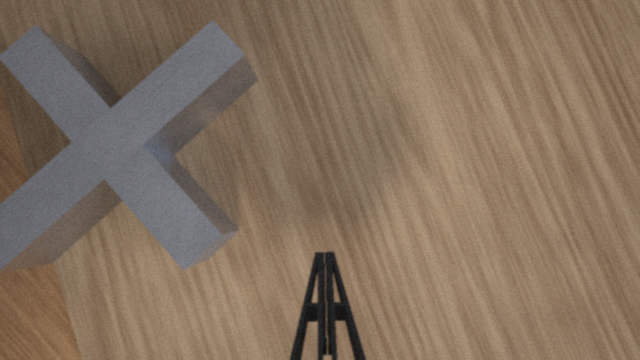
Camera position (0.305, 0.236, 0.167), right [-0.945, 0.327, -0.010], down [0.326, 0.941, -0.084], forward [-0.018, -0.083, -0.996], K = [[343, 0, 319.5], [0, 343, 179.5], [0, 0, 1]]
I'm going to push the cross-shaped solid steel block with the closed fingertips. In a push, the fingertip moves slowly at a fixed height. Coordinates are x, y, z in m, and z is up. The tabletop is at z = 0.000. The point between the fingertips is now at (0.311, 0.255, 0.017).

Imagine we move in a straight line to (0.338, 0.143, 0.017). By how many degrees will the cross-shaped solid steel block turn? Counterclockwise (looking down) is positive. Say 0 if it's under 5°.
23

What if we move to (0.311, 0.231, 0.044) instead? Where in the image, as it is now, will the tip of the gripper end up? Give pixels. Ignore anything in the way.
(304, 202)
